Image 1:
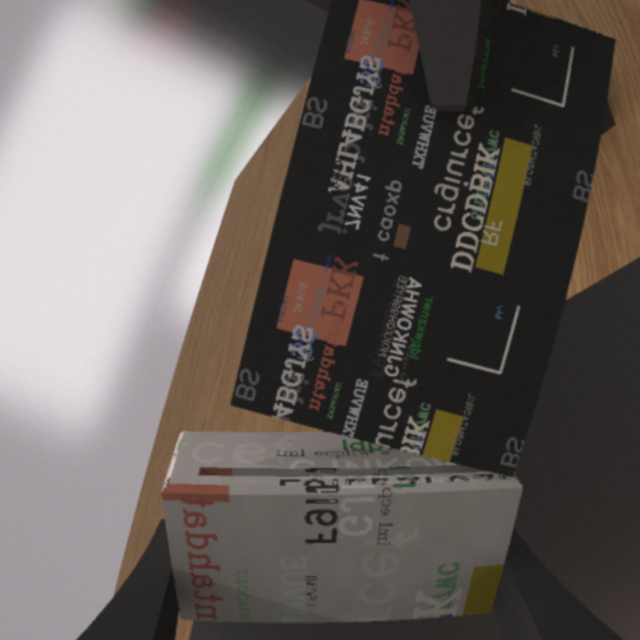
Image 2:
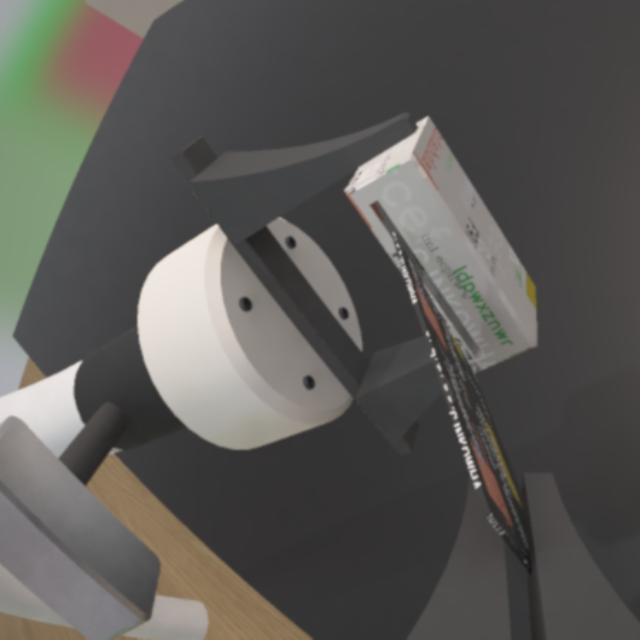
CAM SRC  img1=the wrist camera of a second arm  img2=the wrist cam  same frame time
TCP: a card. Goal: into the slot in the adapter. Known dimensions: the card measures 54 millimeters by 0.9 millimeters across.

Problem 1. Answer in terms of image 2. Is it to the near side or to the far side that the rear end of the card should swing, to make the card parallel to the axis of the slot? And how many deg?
1° to the near side
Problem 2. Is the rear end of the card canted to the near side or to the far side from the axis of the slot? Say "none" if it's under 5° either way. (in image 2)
none
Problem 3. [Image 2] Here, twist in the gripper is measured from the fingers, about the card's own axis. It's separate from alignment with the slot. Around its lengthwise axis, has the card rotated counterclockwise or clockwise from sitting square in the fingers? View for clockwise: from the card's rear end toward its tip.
counterclockwise
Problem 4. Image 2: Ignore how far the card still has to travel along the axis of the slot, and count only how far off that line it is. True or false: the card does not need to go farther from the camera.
True
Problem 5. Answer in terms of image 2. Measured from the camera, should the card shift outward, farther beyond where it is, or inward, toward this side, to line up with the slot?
Inward
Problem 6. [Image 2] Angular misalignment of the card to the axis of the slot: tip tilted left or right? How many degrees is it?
19° left
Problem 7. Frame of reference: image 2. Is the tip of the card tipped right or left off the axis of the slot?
left
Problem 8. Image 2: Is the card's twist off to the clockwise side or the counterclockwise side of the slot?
clockwise
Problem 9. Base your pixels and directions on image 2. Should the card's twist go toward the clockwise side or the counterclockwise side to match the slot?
counterclockwise
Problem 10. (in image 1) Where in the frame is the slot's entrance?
(349, 471)
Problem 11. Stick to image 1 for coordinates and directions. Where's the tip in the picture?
(373, 443)
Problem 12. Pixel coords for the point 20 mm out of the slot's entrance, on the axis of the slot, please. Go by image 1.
(354, 374)
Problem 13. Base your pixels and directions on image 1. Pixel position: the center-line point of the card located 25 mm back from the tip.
(410, 309)
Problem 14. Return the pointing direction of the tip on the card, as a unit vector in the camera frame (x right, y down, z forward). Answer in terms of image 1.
[-0.24, 0.96, 0.12]
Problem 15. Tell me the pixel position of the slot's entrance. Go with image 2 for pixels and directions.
(429, 284)
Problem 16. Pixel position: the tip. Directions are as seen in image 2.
(435, 307)
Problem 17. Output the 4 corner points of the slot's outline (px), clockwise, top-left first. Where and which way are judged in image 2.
(369, 204), (377, 200), (485, 356), (476, 359)
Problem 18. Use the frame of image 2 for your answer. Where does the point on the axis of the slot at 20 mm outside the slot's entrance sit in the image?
(420, 323)
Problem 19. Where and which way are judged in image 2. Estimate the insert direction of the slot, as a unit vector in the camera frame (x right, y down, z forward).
[0.10, -0.45, 0.89]
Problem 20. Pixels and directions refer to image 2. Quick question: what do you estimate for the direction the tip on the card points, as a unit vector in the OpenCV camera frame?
[-0.22, -0.52, 0.83]
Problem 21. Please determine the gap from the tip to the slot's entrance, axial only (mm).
6.2
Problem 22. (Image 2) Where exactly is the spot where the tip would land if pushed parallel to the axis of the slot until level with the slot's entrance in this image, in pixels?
(437, 296)
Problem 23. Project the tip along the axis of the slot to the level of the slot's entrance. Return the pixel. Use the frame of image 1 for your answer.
(371, 471)
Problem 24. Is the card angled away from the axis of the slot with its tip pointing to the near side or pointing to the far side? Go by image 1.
near side
